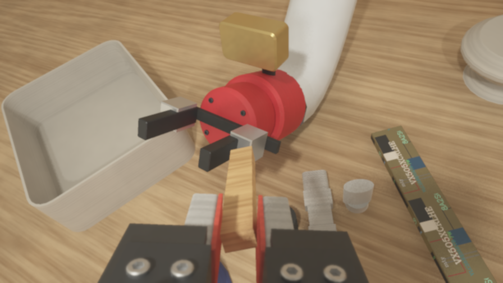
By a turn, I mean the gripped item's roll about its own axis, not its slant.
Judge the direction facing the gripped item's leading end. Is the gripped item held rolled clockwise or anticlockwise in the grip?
clockwise

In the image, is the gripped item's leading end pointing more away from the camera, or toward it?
away
